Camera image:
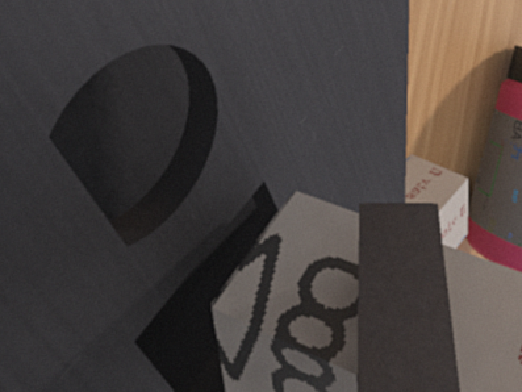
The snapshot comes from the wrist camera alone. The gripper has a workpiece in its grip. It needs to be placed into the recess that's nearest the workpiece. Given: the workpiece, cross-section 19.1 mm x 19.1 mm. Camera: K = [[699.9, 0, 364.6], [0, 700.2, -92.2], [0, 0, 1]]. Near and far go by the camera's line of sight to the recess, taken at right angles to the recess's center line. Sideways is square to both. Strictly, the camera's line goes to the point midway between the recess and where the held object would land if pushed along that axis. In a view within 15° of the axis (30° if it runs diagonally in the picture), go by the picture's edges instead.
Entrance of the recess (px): (234, 303)
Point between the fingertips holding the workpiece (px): (394, 308)
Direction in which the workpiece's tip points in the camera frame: [-0.90, -0.15, 0.40]
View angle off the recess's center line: 57°
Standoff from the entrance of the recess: 5 mm
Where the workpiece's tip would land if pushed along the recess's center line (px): (231, 276)
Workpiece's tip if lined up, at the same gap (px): (260, 321)
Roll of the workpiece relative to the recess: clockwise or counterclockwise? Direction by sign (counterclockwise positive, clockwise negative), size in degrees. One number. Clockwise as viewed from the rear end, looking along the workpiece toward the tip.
-14
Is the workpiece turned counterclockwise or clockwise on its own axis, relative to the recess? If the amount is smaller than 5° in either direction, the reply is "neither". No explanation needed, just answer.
Clockwise
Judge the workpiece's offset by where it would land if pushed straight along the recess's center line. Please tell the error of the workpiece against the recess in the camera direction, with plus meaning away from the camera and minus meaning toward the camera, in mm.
-4 mm
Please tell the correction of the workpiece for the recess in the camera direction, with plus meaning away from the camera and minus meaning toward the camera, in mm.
+4 mm
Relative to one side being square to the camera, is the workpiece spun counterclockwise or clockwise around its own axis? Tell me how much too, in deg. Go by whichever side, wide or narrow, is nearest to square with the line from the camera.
Clockwise, 31°
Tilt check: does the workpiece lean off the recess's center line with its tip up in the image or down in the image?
Down
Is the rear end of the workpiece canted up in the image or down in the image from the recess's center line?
Up
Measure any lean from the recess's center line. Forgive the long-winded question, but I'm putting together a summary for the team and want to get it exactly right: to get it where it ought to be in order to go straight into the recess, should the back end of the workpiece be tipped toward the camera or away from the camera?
Toward
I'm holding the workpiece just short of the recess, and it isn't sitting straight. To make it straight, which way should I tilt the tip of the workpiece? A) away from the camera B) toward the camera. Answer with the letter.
A
